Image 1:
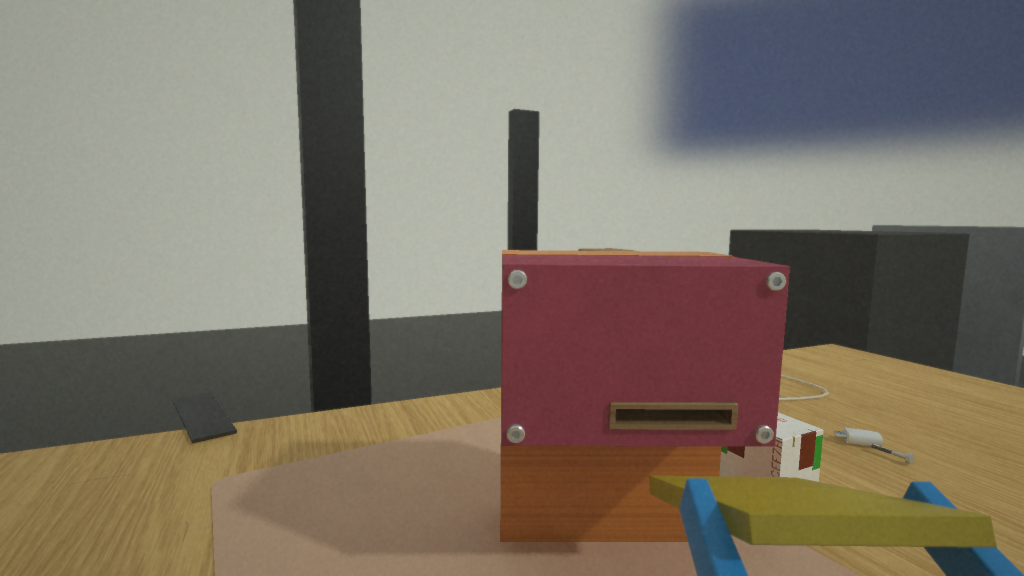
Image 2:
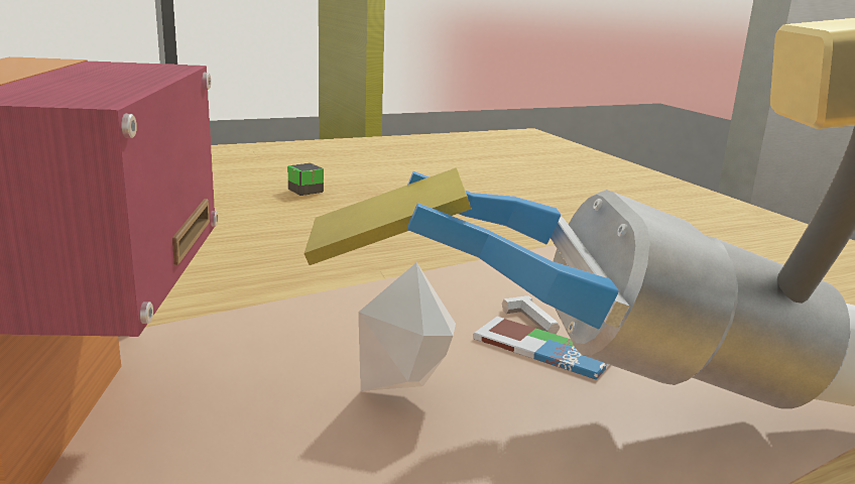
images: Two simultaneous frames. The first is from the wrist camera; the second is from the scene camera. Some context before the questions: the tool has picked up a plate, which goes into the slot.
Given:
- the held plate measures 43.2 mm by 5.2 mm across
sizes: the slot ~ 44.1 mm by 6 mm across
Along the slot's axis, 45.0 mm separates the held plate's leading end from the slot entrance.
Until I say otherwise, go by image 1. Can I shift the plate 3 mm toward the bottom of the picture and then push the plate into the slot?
No. That move goes the wrong way. Swing the plate's back end 22 degrees toward the bottom of the picture, pivoting on its leading end. Shift the plate 3 mm toward the top of the picture. Then push it straight in.
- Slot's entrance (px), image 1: (673, 416)
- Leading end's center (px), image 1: (723, 485)
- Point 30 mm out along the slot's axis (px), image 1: (704, 452)
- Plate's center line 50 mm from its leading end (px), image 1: (828, 517)
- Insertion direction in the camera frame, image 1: [-0.02, -0.13, 0.99]
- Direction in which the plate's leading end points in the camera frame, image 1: [-0.02, 0.25, 0.97]
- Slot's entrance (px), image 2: (194, 229)
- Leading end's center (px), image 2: (312, 240)
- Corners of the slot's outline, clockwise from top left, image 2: (207, 205), (208, 219), (179, 257), (178, 241)
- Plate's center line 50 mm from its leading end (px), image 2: (432, 197)
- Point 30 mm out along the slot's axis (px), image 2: (273, 231)
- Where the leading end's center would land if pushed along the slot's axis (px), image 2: (194, 237)
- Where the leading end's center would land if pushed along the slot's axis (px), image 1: (672, 424)
